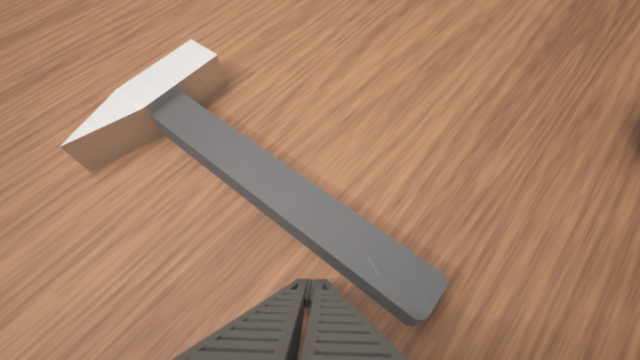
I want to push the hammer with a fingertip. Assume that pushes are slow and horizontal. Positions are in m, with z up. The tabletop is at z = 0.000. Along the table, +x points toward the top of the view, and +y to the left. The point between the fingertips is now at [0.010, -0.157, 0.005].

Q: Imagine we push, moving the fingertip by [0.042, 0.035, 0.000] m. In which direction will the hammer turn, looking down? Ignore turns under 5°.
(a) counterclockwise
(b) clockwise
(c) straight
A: c

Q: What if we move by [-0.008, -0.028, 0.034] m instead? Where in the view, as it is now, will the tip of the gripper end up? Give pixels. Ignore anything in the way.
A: [394, 282]

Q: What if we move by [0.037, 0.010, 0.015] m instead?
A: [287, 189]
